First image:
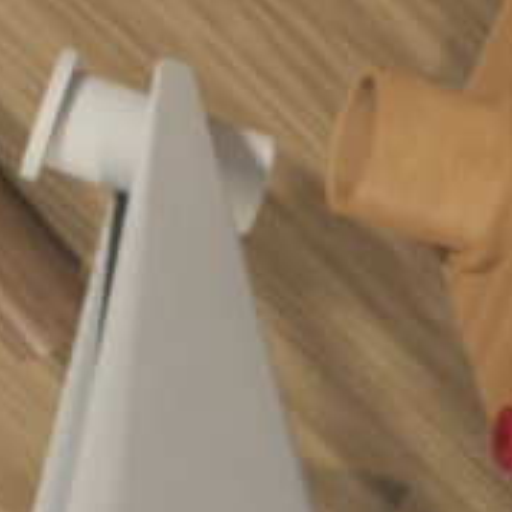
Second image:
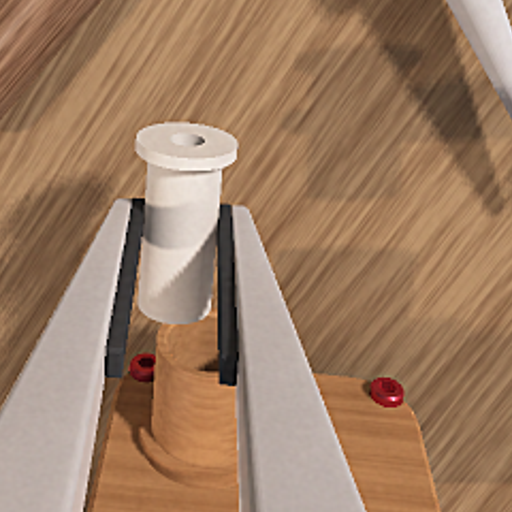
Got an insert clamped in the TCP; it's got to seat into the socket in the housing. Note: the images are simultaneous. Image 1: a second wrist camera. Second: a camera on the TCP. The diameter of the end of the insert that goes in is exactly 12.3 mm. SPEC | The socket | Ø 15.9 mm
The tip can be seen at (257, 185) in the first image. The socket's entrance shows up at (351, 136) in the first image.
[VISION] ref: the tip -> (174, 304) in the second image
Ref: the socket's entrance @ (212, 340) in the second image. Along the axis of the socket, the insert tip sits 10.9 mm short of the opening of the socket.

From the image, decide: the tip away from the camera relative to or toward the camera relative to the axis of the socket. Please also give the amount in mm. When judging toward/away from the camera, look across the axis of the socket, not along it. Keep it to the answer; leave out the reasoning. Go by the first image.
toward, 2.6 mm
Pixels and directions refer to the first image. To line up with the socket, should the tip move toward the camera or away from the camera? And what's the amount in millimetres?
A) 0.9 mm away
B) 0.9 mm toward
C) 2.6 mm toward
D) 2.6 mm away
D
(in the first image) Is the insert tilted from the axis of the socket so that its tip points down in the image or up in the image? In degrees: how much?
down, 2 degrees
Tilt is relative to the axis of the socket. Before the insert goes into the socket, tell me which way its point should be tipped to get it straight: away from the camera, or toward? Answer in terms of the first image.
Away
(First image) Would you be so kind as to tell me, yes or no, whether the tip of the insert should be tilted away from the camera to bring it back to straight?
Yes
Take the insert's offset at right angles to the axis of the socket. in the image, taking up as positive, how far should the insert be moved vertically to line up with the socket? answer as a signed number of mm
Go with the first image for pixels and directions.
+9.2 mm
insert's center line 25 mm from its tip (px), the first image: (70, 120)
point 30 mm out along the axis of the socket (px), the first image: (132, 69)
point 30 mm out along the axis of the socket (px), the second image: (223, 184)
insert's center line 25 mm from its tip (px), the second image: (185, 161)
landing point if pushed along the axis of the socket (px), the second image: (170, 361)
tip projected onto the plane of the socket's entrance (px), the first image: (339, 209)
